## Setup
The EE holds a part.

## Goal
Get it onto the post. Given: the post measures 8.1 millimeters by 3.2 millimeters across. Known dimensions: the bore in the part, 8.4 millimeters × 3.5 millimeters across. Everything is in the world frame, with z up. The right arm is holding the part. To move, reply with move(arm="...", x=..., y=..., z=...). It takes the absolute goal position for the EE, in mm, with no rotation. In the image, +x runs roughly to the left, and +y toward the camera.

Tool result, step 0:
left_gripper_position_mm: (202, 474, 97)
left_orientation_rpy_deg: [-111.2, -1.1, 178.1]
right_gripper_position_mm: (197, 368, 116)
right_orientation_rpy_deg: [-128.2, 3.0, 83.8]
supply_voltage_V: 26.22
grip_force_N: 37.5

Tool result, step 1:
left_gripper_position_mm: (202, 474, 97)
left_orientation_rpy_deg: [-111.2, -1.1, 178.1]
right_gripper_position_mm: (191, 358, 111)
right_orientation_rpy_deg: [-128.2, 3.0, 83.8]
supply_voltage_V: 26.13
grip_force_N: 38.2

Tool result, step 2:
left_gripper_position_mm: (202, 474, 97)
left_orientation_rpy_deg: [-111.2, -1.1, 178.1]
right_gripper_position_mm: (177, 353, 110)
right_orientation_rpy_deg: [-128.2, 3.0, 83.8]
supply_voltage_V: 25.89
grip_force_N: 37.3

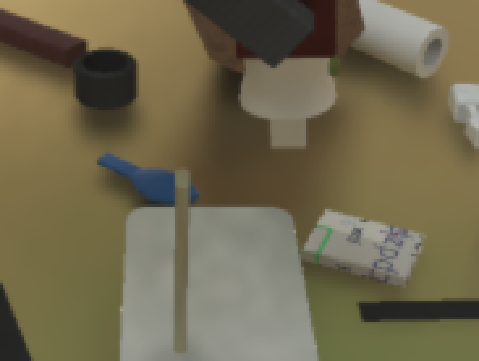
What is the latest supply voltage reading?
25.89 V
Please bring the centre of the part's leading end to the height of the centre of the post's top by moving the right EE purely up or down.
move(arm="right", x=177, y=353, z=99)
